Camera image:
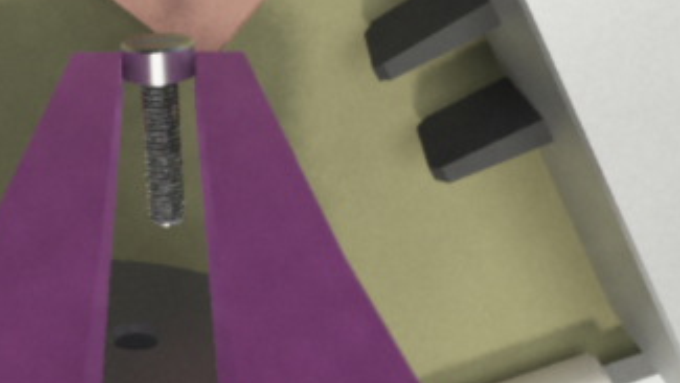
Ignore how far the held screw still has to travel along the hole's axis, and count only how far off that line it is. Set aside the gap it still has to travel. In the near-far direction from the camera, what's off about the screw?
It's too far from the camera.
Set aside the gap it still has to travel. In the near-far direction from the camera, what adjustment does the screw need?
Move it nearer the camera.
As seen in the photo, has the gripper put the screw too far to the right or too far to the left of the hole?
It has put it too far to the right.
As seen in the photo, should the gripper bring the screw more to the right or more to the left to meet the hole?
It should bring it more to the left.
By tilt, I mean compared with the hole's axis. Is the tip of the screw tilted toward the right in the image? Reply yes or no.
yes
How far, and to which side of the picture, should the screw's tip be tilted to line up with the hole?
3° to the left
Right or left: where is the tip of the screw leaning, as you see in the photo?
right
